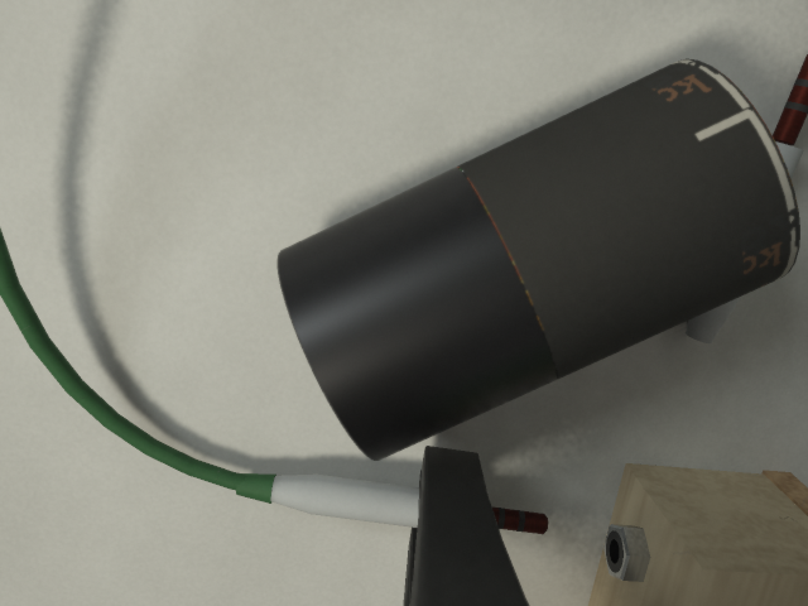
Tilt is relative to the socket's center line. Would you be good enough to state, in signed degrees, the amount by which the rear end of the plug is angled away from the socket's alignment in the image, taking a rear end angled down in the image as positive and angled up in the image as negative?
-3°
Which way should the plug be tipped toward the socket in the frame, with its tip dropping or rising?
rising
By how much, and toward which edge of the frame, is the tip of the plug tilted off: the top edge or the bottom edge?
3° toward the bottom edge
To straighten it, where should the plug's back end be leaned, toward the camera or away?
It should be leaned toward the camera.
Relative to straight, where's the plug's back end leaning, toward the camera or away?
It's leaning away from the camera.
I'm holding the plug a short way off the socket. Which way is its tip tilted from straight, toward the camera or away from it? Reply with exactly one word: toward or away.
toward
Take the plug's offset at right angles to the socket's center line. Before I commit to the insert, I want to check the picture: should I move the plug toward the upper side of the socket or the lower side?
Move it toward the lower side in the picture.
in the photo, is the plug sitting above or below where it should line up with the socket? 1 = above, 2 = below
1
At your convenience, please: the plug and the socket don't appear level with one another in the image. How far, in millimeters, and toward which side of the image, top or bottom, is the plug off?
Toward the top, 3.7 mm
